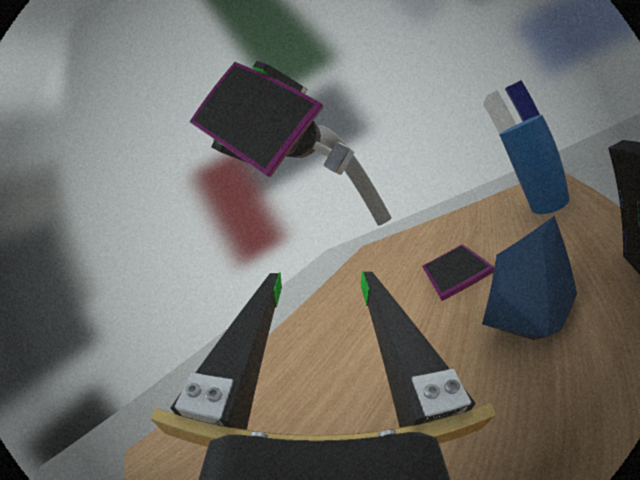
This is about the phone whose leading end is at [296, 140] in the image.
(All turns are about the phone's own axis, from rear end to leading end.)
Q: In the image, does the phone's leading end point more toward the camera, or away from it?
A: toward

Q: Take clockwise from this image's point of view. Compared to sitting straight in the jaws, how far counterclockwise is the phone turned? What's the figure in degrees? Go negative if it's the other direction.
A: -10
